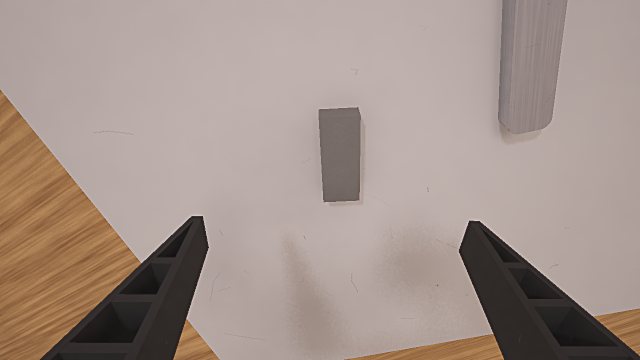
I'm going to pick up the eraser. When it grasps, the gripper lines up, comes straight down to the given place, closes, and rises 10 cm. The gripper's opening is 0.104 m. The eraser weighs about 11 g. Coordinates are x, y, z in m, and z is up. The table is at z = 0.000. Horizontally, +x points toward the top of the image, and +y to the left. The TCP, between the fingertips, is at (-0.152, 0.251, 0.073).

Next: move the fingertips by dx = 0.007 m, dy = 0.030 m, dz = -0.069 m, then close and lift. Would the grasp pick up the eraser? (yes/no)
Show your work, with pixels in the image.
Open fingertips: (182, 138) and (369, 143)
Their height above the table: 0.003 m
Way in: clear.
The fingers overlap it by 0.008 m from their tips.
Width at the pads: 0.020 m
Once gripped, the pads press on it head-on.
Weight: about 11 g
Center of mass: (340, 157), 0.008 m horizontally from the middle of where it's gripped
The pads can hold that.
Answer: yes
